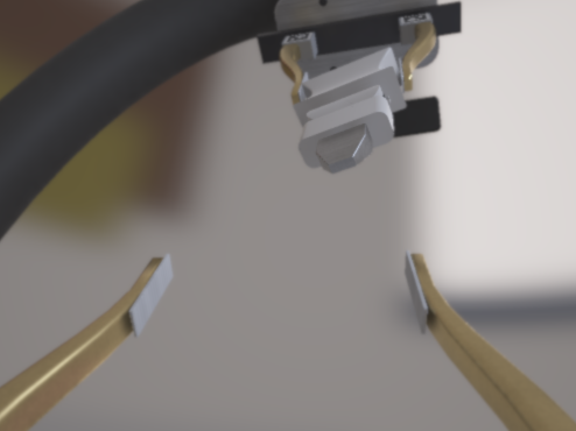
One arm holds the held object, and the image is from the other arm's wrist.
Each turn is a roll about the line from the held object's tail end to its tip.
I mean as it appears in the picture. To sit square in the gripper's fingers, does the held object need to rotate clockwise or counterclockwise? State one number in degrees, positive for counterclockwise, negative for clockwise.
-13
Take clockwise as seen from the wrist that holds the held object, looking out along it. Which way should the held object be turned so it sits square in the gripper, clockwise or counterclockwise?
Counterclockwise
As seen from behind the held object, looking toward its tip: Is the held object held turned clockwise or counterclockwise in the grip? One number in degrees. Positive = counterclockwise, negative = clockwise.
-13
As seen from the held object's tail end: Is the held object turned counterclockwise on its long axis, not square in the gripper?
No
